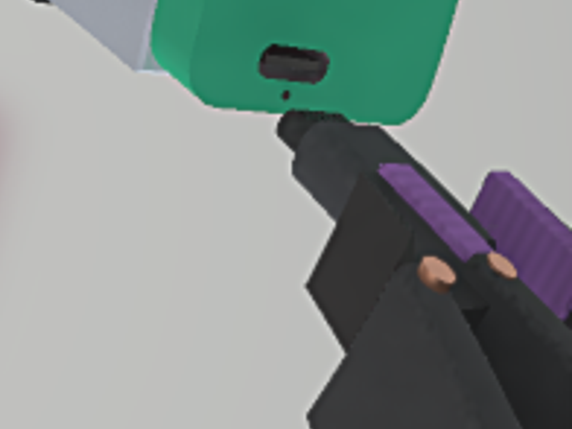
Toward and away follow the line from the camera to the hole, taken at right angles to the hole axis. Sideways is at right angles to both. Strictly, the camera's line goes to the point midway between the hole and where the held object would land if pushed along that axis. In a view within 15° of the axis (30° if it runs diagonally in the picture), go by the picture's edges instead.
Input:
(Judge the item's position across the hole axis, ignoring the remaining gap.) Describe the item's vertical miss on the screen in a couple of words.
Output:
Too far down
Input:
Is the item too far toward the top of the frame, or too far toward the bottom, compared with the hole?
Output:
Too far toward the bottom
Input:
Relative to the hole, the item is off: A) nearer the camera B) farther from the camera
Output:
B
